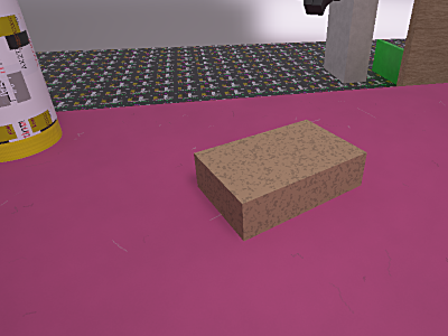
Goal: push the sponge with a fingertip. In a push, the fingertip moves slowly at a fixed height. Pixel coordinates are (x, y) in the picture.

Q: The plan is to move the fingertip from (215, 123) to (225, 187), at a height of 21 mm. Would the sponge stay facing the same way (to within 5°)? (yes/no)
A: no
